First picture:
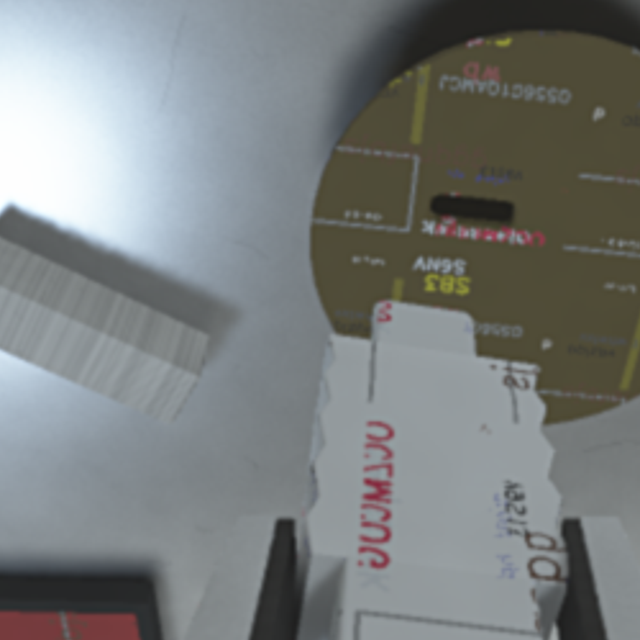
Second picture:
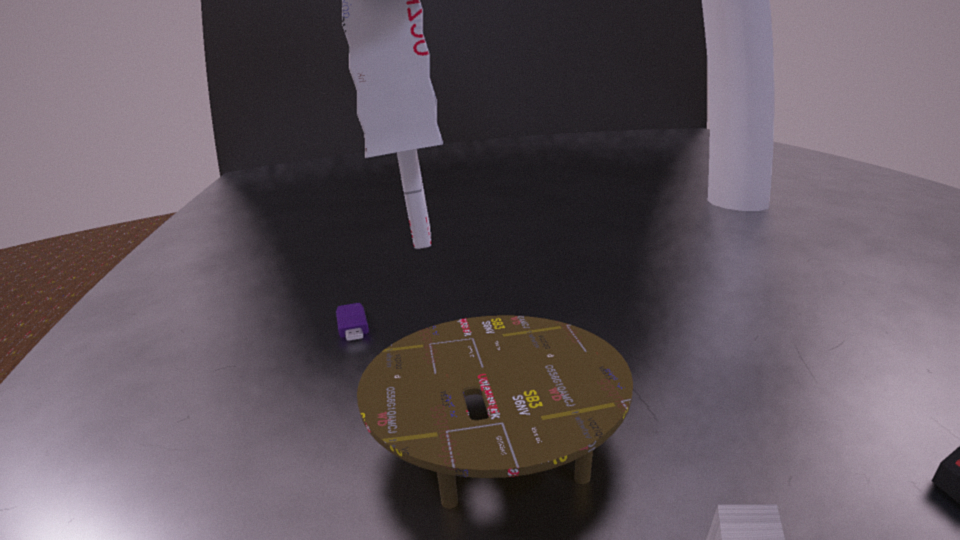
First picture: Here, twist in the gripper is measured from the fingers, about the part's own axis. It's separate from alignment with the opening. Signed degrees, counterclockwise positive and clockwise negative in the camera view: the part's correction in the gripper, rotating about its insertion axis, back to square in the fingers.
10°
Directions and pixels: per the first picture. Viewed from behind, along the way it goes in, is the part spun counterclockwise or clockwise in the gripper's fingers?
clockwise
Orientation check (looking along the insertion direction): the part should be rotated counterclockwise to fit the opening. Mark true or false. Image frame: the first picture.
True
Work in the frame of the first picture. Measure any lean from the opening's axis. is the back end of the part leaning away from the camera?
no
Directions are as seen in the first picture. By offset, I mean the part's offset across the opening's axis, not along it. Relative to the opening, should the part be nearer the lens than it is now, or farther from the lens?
Farther
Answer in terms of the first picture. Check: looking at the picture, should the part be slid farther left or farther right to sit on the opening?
Farther right
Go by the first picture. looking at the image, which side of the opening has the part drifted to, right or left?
left
